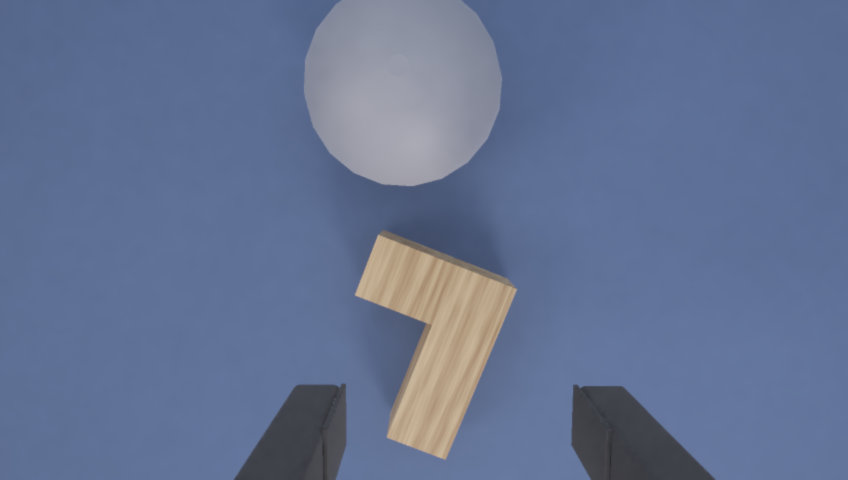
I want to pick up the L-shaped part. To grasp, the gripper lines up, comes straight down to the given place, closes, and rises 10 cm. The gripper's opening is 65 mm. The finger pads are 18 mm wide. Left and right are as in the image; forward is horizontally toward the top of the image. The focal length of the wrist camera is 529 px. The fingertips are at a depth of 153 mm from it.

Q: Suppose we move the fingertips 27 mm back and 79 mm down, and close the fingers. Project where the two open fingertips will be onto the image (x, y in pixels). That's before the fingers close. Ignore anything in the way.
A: (373, 396) and (520, 396)

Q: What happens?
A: It's held firmly, and lifts cleanly.

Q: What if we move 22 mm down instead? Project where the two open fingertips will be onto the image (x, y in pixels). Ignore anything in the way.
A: (356, 385) and (553, 386)

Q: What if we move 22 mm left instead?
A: (271, 413) and (496, 414)
